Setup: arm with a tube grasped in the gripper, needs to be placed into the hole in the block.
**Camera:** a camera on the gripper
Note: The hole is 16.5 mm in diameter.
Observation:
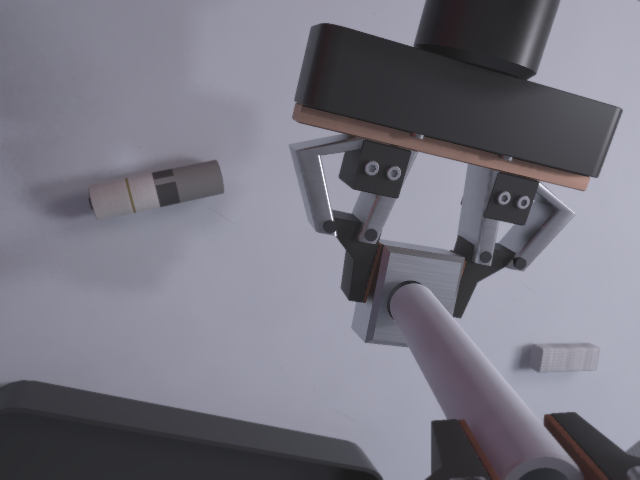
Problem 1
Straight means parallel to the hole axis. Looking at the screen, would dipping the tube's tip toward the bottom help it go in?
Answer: Yes
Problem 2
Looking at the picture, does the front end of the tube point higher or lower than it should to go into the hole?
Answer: higher
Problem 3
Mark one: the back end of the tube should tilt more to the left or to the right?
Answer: right
